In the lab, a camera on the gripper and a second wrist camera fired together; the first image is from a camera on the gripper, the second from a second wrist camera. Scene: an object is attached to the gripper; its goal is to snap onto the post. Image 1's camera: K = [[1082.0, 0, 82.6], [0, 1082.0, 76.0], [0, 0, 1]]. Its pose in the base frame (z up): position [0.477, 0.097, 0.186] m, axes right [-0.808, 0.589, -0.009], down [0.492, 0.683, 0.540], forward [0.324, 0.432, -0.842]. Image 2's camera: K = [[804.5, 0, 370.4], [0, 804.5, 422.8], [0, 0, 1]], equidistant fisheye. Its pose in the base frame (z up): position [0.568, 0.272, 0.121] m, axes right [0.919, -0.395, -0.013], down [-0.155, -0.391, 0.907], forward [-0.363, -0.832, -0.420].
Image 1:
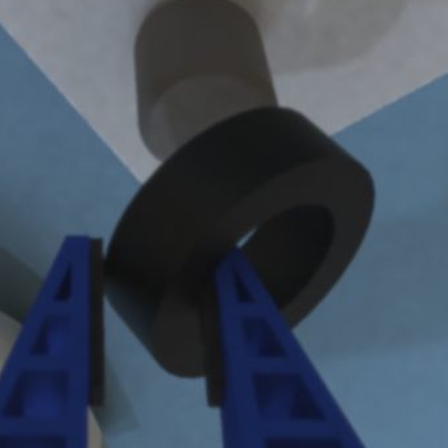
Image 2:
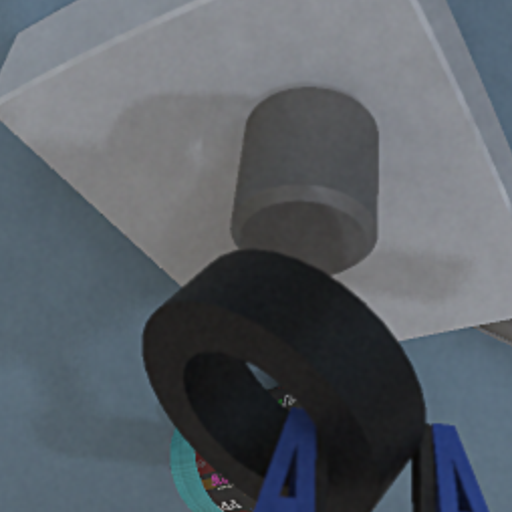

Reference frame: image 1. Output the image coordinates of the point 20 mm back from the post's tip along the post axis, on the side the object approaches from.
(222, 207)
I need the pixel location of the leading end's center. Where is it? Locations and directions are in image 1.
(213, 217)
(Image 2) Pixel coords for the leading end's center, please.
(304, 367)
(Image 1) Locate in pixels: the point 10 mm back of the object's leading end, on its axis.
(259, 263)
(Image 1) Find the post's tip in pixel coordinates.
(209, 125)
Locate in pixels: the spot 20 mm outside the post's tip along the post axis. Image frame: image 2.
(295, 357)
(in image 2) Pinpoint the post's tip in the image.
(303, 242)
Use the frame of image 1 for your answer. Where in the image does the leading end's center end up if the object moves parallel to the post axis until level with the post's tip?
(201, 127)
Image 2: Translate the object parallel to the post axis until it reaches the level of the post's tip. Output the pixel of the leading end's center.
(312, 241)
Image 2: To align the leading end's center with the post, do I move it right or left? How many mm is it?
left, 1.3 mm
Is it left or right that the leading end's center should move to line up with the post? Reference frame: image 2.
left
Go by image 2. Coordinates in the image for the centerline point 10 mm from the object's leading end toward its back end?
(261, 414)
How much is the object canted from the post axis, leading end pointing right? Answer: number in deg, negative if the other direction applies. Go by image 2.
+32
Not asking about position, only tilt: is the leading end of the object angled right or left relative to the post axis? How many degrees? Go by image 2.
right, 32°
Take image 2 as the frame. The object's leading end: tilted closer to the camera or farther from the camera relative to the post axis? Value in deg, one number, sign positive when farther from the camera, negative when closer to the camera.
+12
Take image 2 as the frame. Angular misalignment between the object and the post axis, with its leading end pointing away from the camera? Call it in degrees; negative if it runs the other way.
+12
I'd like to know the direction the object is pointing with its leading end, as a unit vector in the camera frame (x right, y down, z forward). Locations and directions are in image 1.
[-0.54, -0.54, 0.64]
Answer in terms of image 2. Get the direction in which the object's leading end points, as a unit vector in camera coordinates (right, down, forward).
[0.52, -0.65, 0.55]
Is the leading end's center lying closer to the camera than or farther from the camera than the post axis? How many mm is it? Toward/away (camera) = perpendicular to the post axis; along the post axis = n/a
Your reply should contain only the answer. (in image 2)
closer, 0.3 mm
